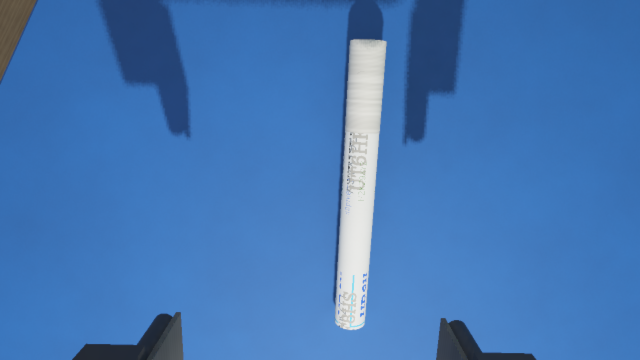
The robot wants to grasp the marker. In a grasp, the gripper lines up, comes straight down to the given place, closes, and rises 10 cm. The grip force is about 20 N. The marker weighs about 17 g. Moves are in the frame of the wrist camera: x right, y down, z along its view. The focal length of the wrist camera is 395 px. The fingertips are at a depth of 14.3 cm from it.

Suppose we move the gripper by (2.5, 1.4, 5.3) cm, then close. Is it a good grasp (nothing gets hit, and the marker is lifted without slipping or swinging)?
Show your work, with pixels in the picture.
Open fingertips: (270, 324) and (456, 328)
Their height above the table: 2.1 cm
Way in: clear.
Between the pads: nothing. They close 0.4 cm short of it.
Answer: No
